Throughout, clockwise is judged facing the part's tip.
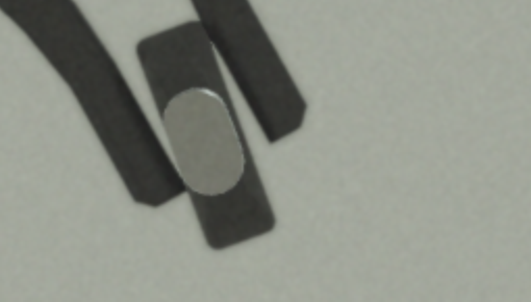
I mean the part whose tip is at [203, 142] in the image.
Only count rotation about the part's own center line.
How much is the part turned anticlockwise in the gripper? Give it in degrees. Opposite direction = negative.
-9.0
